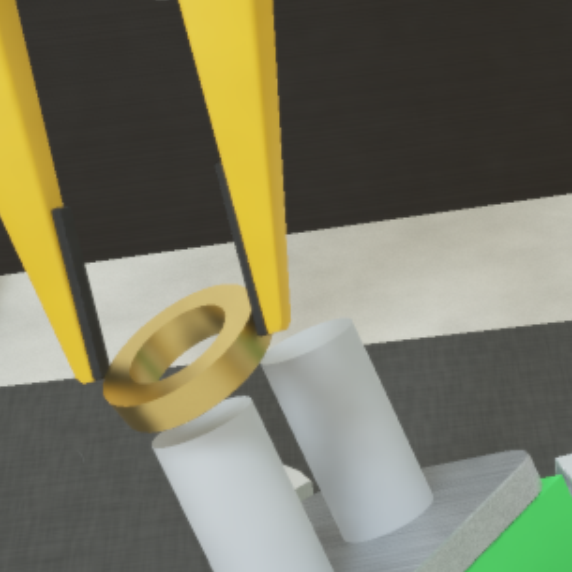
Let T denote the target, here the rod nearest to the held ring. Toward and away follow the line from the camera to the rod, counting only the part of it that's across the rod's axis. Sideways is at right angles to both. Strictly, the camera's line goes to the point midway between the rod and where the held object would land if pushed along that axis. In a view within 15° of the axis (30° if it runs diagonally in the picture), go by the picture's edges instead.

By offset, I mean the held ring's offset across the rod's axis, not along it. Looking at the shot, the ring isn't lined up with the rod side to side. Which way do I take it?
Left
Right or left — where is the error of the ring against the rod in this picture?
Right
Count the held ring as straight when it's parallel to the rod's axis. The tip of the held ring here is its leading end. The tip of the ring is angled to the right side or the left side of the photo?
It is angled to the right side.
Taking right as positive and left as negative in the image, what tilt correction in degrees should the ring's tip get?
-11.9°
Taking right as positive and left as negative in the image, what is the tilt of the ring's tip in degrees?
11.9°
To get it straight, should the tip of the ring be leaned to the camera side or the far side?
Lean it 14.1° to the camera side.
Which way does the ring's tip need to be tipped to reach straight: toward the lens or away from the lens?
Toward the lens, by 14.1°.
